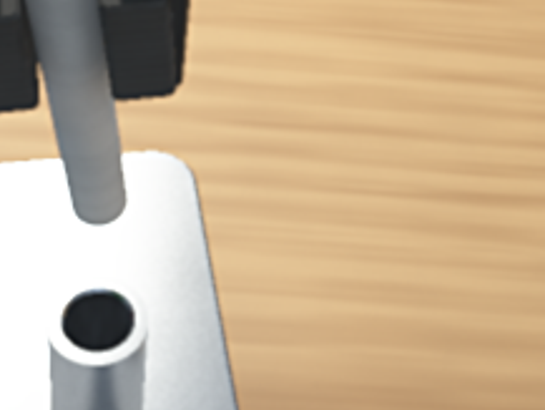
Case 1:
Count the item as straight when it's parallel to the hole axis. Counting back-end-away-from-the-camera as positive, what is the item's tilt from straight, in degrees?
-10 degrees
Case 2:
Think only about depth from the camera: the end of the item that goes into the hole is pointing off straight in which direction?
Away from the camera
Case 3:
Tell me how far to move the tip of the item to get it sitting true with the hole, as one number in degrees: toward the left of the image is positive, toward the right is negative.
5°
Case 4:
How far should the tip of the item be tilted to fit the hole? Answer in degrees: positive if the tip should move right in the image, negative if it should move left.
-5°
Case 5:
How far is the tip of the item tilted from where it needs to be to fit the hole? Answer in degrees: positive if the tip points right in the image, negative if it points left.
+5°
